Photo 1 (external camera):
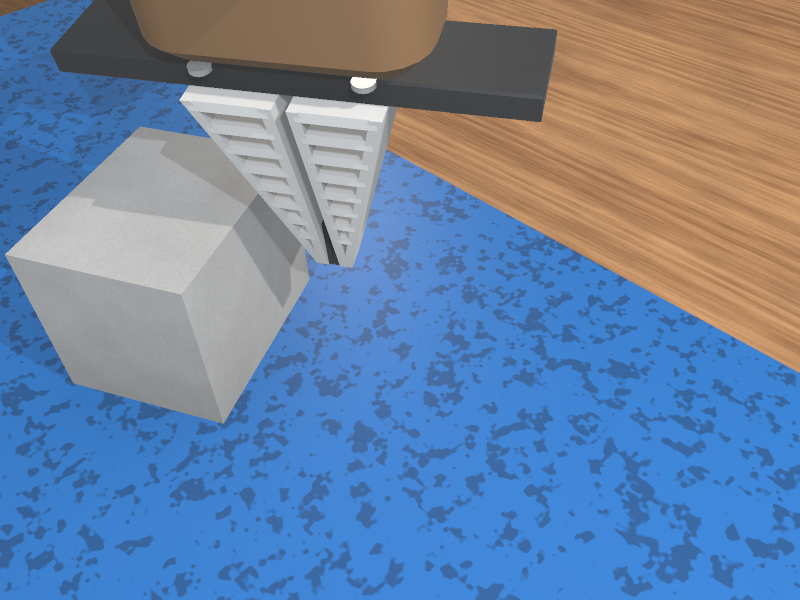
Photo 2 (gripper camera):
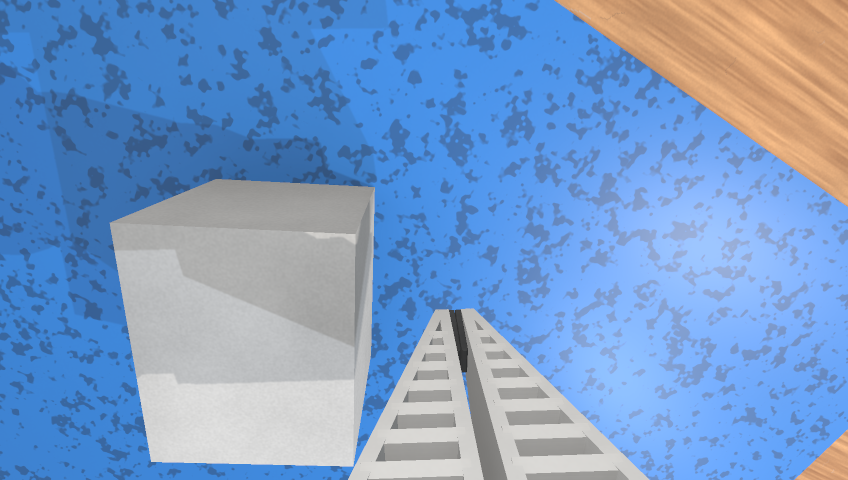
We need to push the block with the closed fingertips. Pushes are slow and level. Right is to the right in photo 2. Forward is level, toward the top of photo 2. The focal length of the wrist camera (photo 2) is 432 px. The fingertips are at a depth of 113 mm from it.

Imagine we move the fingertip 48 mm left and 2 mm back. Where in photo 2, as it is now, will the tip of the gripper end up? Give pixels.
(270, 328)

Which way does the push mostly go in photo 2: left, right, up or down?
left

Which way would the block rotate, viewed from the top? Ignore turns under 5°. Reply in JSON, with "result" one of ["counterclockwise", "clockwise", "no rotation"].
{"result": "no rotation"}

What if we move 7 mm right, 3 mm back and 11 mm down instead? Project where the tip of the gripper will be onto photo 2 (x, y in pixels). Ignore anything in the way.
(474, 311)

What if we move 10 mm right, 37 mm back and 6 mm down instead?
(481, 420)

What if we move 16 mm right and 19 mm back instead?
(509, 380)

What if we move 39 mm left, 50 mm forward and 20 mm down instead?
(305, 119)

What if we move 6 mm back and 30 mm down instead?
(445, 292)

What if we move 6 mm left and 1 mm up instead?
(432, 321)

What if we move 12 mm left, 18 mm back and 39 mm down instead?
(411, 313)
